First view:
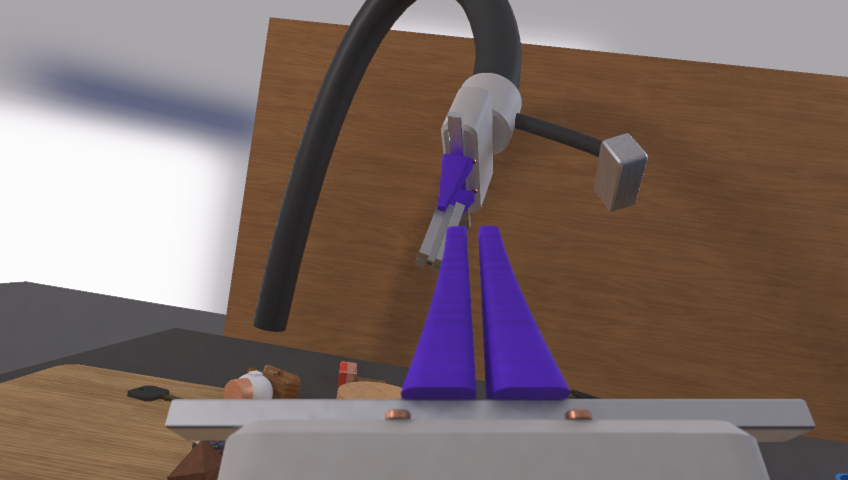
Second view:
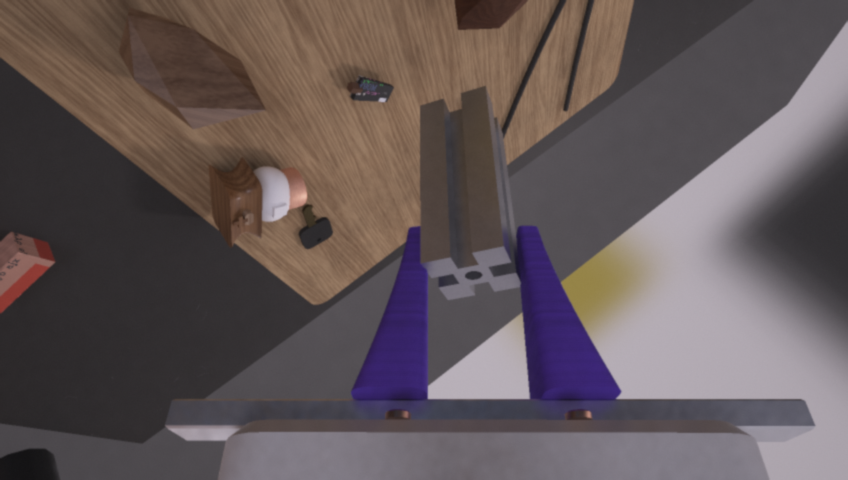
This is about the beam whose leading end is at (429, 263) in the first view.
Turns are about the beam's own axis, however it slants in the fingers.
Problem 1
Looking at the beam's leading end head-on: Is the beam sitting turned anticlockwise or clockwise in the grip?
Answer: clockwise
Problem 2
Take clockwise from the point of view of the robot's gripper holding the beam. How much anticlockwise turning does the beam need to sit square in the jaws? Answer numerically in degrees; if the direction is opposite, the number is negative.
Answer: -19.8
